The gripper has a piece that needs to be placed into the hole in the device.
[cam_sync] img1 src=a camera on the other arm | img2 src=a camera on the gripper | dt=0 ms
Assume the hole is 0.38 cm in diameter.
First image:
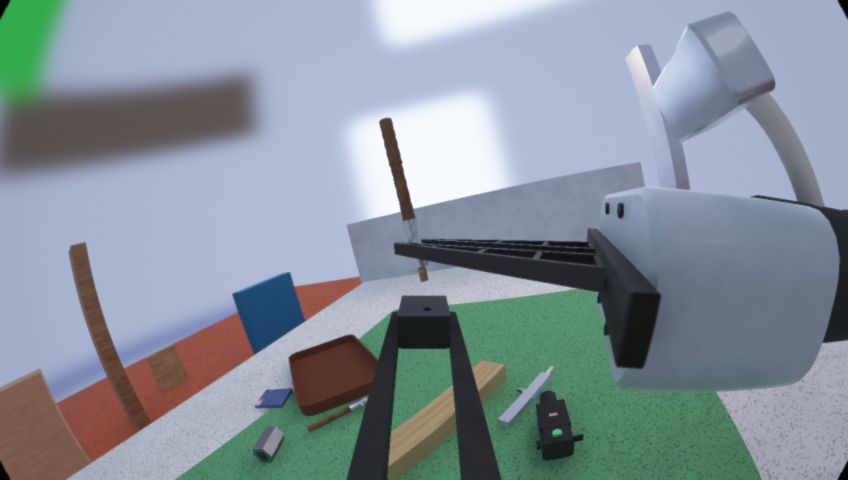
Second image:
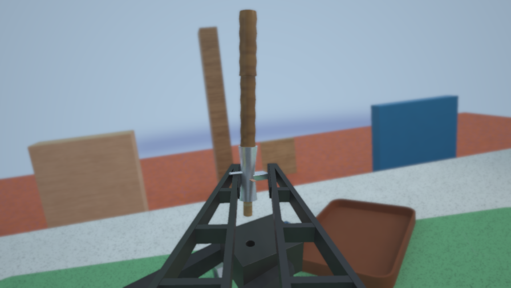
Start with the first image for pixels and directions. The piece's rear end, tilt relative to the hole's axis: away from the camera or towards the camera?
Away
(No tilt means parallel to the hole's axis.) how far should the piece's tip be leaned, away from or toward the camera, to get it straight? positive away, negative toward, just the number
+9°
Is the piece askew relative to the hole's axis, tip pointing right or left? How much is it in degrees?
Right, 14 deg
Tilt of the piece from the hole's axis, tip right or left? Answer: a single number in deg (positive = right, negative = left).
14
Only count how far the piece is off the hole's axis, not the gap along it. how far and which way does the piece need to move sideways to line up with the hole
1.2 mm right
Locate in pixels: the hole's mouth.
(427, 309)
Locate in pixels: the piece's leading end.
(424, 281)
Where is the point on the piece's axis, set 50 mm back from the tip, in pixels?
(397, 171)
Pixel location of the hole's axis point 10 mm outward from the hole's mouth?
(427, 288)
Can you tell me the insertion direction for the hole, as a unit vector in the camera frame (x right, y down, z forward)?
[0.00, 0.99, 0.13]
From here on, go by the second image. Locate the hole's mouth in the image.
(250, 243)
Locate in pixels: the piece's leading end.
(247, 215)
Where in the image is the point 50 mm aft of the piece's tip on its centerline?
(247, 85)
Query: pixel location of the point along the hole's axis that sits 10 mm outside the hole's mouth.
(249, 223)
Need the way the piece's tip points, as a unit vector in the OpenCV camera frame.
[0.00, 0.99, 0.14]
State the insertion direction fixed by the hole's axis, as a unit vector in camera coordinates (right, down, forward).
[0.01, 0.91, 0.42]
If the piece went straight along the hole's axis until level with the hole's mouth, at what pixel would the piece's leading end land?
(248, 241)
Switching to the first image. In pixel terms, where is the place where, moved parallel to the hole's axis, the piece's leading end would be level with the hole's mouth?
(424, 309)
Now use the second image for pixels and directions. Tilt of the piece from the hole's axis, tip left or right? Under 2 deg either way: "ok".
ok
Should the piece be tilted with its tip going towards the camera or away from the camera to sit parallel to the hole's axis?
Away
